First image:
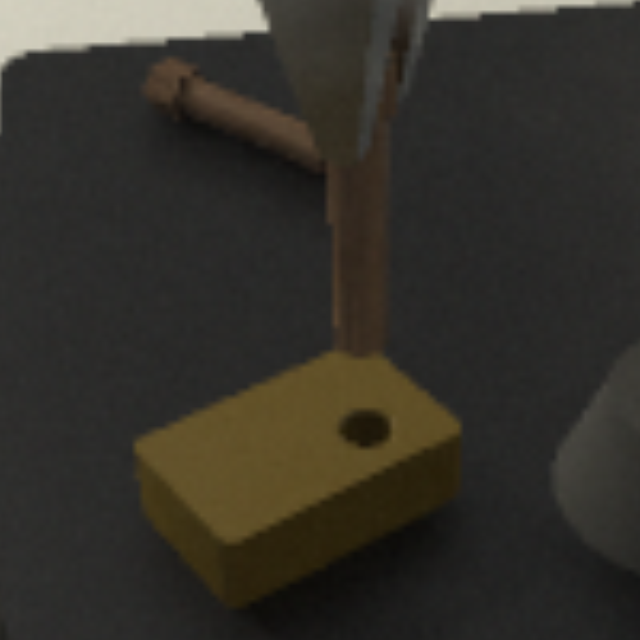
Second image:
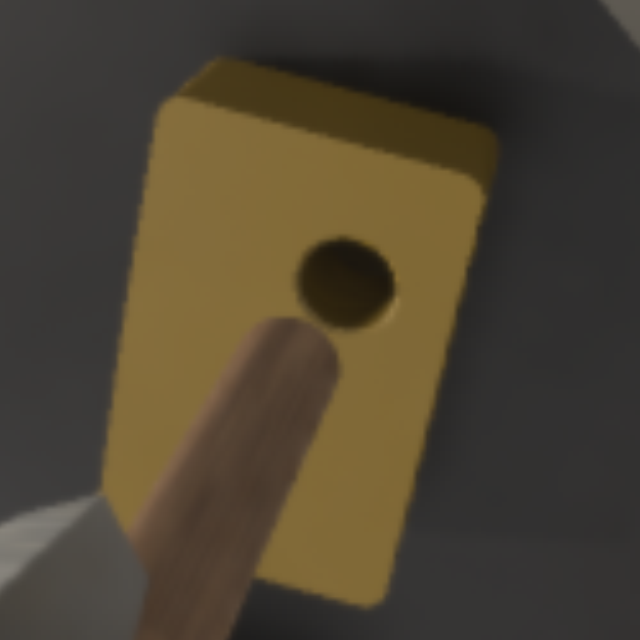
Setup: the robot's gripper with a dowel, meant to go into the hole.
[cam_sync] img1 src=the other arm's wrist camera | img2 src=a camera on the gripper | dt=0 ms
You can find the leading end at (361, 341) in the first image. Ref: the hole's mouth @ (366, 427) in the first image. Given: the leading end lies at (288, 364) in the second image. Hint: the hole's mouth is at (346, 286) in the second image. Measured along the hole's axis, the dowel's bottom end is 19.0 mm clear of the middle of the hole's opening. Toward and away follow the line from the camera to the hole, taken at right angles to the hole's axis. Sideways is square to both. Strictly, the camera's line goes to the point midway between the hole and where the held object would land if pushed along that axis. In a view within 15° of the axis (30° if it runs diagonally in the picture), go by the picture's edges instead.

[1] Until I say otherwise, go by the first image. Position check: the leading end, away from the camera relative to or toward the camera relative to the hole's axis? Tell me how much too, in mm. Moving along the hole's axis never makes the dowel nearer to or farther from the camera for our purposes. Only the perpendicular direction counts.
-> 1 mm away
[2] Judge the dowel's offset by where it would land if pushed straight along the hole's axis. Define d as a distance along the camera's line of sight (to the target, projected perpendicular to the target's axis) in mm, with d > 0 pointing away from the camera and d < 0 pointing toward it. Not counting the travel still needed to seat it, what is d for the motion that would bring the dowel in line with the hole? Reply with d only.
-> -1
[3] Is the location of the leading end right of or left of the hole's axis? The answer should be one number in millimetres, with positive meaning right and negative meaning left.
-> -1
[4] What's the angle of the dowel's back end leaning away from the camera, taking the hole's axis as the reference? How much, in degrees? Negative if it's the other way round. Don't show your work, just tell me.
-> 0
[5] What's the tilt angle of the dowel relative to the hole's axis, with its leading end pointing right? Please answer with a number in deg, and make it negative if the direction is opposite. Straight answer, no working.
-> 0
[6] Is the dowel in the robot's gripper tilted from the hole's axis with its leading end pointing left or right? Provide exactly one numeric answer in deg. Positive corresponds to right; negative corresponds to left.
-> 0
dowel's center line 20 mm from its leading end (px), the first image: (359, 247)
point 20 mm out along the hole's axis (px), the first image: (365, 341)
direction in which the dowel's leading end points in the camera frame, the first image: [0.04, 0.77, 0.64]
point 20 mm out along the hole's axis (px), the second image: (302, 375)
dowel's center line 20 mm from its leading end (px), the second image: (229, 478)
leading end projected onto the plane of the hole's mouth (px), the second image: (332, 281)
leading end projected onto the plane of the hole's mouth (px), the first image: (362, 422)
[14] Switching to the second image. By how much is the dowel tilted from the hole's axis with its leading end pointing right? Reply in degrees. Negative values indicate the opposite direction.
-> 0
